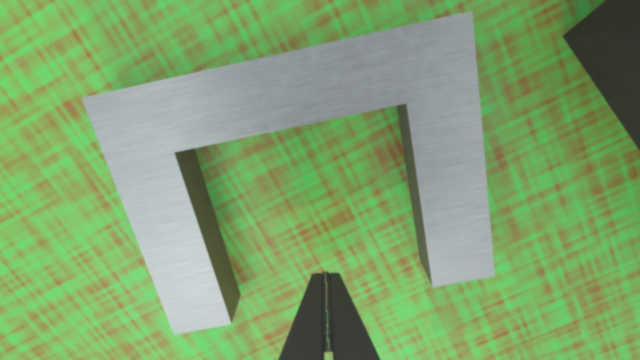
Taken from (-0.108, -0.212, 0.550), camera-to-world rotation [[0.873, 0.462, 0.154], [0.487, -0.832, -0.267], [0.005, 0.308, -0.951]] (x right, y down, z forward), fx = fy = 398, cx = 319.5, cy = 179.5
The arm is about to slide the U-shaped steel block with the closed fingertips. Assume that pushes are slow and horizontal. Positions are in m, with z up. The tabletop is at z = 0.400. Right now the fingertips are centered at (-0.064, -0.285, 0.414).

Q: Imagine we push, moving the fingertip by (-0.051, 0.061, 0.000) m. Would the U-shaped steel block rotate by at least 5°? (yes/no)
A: no

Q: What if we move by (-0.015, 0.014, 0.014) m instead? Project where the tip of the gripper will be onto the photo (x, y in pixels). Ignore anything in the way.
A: (307, 252)

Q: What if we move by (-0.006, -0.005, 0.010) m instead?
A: (304, 298)
